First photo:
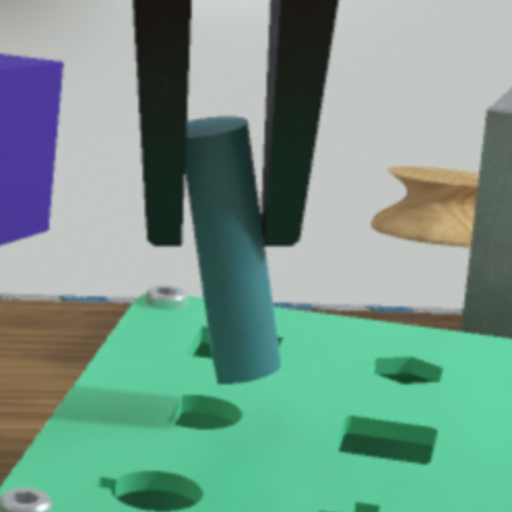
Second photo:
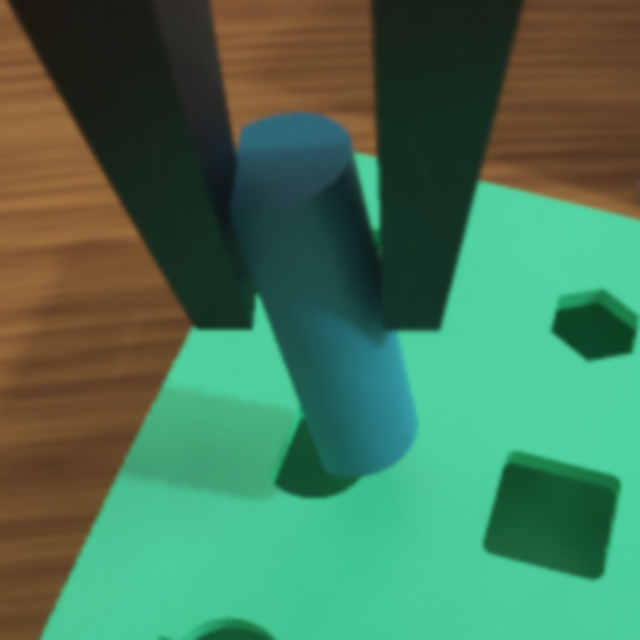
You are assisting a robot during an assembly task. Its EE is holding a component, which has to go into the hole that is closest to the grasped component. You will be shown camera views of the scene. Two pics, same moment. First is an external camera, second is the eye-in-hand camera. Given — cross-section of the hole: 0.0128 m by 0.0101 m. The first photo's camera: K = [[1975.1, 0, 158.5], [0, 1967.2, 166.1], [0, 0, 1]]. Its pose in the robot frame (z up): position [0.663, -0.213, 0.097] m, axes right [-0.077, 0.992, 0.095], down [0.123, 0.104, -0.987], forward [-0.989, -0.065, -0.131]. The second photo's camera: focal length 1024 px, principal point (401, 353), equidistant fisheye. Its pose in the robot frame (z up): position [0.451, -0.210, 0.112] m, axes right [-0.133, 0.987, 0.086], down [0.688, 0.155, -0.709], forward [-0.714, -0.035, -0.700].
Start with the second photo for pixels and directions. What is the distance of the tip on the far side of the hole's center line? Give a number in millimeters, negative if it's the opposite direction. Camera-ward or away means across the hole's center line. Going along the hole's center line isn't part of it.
-2.2

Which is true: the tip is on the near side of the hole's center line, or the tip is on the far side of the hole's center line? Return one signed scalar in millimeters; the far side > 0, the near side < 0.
-2.2

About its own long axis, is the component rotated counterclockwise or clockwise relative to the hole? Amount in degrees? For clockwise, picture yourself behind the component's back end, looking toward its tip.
Counterclockwise, 15.8°

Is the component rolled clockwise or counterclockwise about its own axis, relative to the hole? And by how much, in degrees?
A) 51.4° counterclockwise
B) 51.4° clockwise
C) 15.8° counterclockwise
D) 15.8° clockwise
C

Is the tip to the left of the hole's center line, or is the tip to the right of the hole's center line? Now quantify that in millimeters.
Right, 5.0 mm

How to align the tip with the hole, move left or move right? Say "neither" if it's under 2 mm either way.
Left

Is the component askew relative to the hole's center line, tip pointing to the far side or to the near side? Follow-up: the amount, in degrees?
Near side, 4.5°

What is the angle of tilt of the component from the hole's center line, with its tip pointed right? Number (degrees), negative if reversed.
11.2

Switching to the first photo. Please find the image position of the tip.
(239, 369)

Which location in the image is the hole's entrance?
(199, 411)

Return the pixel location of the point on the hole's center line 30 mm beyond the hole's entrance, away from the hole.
(213, 219)

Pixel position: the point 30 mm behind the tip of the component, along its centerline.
(210, 171)

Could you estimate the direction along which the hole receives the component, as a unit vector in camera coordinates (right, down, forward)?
[-0.06, 0.96, 0.28]

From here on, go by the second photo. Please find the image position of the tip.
(360, 428)

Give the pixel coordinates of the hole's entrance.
(314, 449)

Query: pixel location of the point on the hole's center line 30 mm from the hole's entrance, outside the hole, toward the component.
(306, 275)

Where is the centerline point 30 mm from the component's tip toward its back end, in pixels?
(294, 219)

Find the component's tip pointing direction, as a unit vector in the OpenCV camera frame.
[0.16, 0.64, 0.75]

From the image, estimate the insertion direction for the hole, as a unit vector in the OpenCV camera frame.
[-0.04, 0.60, 0.80]

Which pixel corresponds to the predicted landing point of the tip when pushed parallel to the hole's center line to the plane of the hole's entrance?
(359, 466)

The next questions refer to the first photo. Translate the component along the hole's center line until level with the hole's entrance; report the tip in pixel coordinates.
(235, 418)

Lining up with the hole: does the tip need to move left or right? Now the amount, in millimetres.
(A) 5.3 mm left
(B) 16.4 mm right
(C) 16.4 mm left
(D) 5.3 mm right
A
